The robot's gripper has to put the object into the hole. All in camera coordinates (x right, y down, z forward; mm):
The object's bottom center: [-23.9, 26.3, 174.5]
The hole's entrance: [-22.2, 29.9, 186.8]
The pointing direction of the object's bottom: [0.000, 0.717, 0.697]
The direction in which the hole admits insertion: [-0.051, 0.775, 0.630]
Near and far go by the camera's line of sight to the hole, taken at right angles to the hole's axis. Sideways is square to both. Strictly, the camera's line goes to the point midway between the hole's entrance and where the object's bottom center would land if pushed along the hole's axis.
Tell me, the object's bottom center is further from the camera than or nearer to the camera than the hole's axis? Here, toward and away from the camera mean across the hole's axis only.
Nearer

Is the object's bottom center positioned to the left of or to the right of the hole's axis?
Left

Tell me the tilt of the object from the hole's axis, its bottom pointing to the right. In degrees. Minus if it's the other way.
4

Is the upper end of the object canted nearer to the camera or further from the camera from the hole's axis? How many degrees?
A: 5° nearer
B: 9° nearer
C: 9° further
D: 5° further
A
